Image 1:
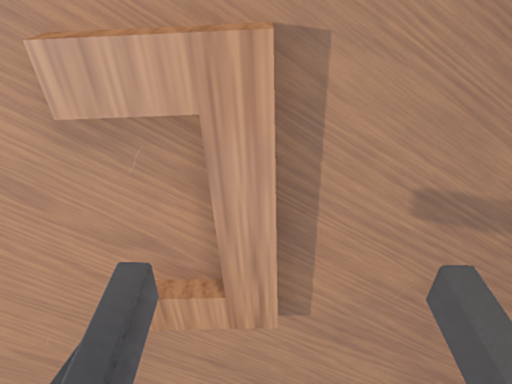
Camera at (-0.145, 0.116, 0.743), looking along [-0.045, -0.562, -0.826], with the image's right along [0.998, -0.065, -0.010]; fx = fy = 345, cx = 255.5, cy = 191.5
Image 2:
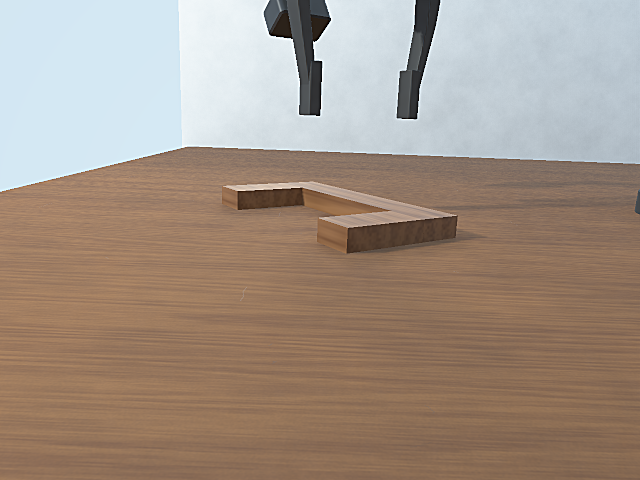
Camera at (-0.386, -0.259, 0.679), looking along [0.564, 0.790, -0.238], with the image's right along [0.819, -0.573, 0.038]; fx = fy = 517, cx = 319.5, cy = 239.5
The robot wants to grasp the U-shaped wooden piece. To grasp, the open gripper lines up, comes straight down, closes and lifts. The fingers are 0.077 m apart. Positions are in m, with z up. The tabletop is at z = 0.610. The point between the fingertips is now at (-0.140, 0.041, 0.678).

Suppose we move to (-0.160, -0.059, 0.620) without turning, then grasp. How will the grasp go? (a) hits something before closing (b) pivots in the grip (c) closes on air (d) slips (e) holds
a

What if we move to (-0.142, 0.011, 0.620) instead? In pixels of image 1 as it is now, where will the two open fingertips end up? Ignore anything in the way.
(197, 228) and (362, 229)

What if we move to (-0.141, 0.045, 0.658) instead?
(163, 224) and (403, 226)
